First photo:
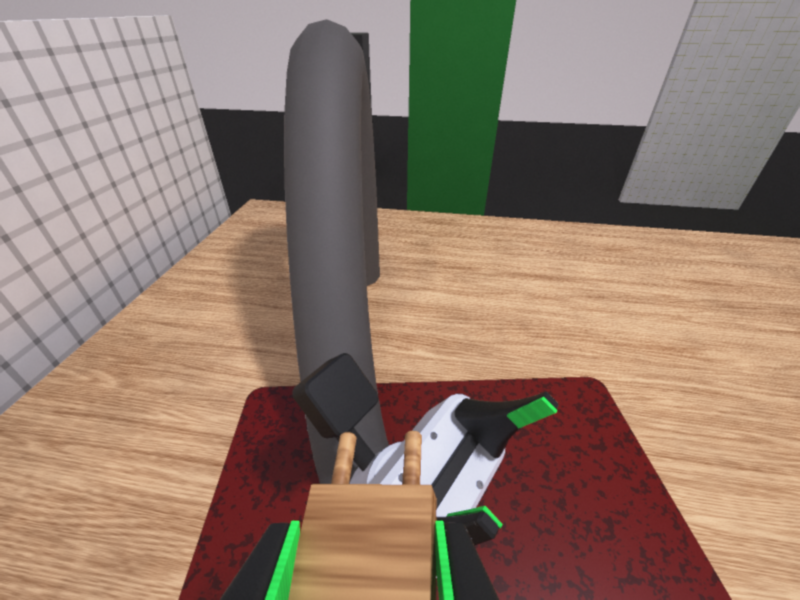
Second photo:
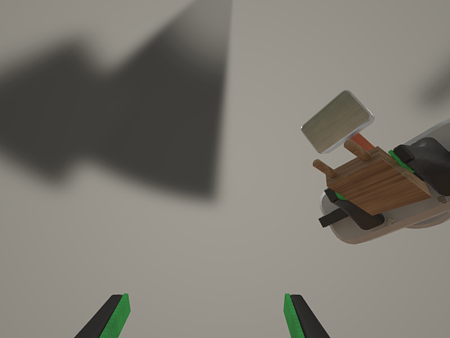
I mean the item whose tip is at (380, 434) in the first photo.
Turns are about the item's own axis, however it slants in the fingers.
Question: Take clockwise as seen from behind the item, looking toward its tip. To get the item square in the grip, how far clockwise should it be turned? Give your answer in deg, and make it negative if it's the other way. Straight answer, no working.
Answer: +11.2

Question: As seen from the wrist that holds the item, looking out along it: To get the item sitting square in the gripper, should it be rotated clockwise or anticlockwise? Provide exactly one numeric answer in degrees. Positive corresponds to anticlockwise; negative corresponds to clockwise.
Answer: -11.2

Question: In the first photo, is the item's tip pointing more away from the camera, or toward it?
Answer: away

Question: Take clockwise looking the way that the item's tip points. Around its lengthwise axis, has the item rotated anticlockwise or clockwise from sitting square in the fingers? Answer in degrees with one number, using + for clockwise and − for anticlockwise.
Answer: -11.2
